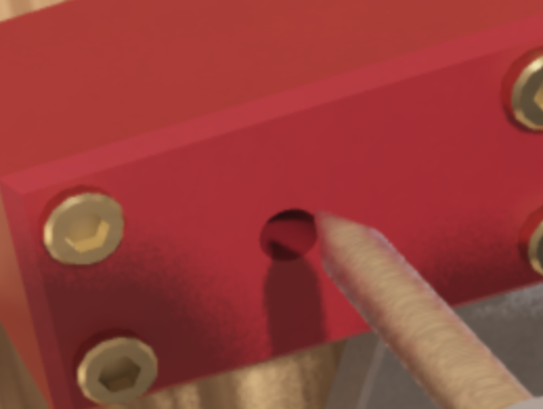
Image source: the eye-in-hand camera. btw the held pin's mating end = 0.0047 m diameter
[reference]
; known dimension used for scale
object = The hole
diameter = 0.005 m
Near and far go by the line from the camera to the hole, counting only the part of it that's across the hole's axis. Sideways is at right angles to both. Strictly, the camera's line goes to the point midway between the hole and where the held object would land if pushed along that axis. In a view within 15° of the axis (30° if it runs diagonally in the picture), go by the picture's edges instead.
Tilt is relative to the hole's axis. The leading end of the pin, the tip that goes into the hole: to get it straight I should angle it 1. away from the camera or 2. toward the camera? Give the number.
2

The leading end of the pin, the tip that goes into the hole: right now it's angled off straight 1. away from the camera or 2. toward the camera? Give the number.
1
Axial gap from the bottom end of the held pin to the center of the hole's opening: 10.1 mm

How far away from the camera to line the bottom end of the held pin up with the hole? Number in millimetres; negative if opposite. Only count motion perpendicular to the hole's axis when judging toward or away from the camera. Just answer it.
+7.3
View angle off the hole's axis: 36 degrees
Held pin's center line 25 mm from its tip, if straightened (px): [494, 383]
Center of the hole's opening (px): [289, 235]

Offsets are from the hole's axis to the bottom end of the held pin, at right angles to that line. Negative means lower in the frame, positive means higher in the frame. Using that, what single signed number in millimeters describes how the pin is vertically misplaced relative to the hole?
+2.8 mm
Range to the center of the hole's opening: 16.0 cm
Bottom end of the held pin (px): [318, 213]
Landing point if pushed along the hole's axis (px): [263, 160]
